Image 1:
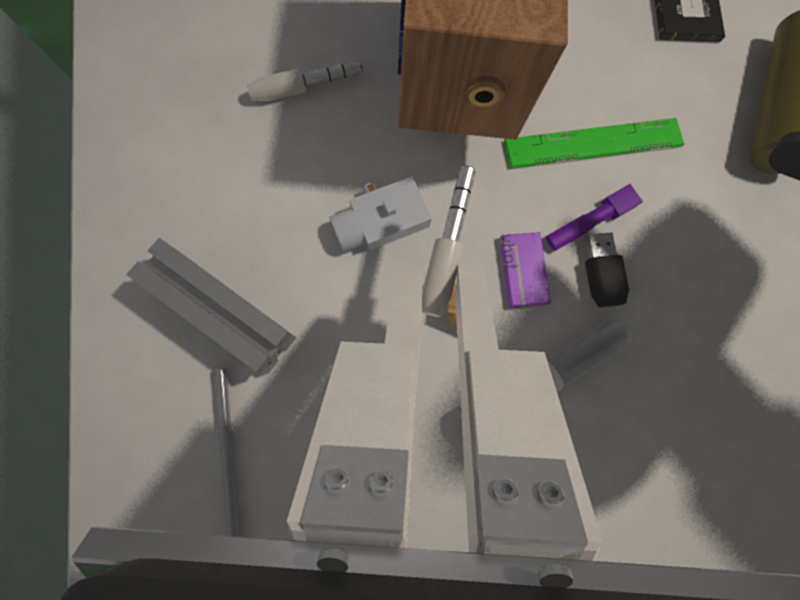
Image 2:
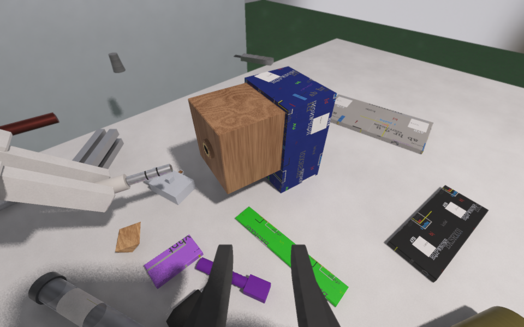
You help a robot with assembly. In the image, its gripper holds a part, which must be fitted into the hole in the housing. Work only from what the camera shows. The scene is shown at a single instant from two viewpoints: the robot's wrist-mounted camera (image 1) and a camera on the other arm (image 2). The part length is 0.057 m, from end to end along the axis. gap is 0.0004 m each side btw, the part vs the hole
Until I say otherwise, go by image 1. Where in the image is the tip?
(468, 168)
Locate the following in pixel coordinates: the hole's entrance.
(484, 96)
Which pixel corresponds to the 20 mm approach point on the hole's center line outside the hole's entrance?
(481, 145)
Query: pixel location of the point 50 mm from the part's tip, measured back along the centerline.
(436, 295)
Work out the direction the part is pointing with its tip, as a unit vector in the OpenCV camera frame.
[0.25, -0.96, 0.13]
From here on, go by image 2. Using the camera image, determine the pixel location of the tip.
(172, 167)
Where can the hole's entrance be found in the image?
(206, 149)
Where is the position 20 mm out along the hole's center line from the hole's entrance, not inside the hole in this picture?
(178, 159)
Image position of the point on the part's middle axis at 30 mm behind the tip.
(126, 181)
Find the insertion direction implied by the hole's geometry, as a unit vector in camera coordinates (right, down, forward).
[0.84, -0.37, 0.39]
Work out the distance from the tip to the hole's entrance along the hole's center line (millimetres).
25 mm
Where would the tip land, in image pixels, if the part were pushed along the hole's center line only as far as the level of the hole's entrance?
(205, 154)
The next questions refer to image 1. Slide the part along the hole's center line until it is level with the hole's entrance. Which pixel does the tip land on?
(471, 108)
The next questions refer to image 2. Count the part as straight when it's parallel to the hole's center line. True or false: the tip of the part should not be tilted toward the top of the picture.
False
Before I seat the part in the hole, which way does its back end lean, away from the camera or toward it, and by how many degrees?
Away from the camera, by 10 degrees.
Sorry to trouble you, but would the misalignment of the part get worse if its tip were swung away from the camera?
No
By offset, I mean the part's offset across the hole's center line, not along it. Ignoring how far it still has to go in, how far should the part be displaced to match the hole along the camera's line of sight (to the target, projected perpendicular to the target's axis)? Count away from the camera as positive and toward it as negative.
-7 mm
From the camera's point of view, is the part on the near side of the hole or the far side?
The far side.
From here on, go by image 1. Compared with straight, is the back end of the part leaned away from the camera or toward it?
Away from the camera
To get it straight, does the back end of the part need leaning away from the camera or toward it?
Toward the camera
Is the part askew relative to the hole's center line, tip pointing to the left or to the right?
Right
